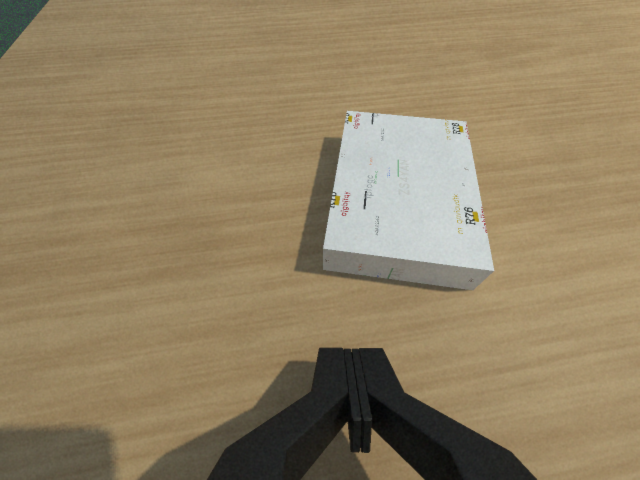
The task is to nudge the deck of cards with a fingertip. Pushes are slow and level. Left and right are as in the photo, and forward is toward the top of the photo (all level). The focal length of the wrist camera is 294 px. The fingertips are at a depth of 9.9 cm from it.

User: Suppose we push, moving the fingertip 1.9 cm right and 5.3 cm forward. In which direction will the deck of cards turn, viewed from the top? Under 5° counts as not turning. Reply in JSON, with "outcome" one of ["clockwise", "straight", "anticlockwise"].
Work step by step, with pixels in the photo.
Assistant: The push goes from (350, 361) to (386, 231).
In the photo, it goes mostly up.
The center of mass is at (401, 188). Projected to the push's height, it's at (403, 183).
The push's line passes through the center of mass.
Pushing up, through the center of mass, slides it with almost no turn.
Answer: {"outcome": "straight"}
